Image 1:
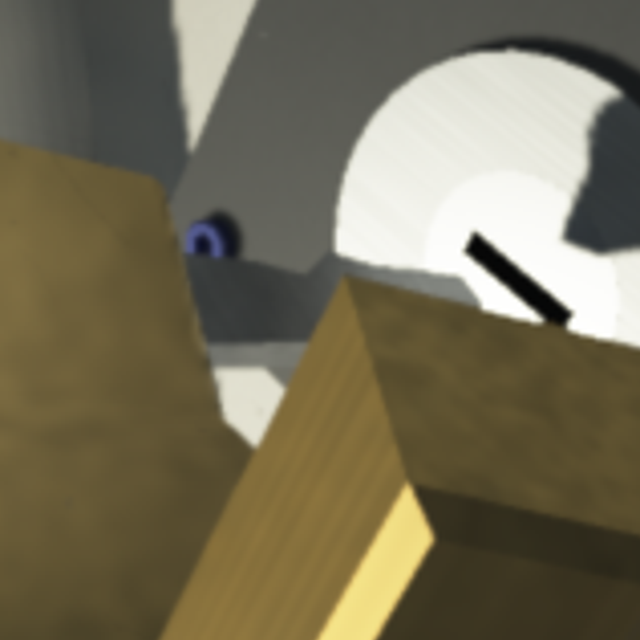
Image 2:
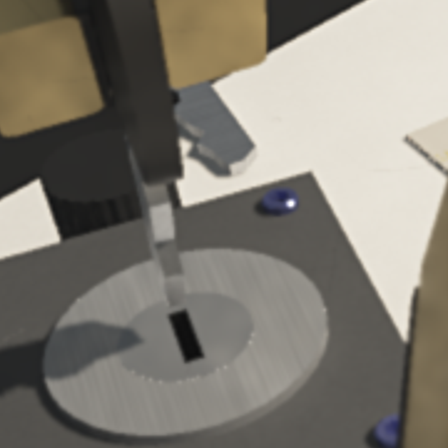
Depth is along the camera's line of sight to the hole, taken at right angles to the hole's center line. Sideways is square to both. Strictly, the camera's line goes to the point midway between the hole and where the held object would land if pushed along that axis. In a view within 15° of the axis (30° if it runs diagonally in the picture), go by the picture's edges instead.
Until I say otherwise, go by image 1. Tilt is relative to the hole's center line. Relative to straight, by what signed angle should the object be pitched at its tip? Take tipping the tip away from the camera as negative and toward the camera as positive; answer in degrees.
-12.2°
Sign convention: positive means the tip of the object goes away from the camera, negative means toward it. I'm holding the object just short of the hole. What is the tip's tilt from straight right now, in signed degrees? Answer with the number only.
-12.2
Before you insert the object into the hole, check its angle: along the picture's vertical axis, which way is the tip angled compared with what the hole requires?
Down
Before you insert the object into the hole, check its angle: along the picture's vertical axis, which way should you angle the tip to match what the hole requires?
Up
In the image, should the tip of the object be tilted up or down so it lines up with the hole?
up
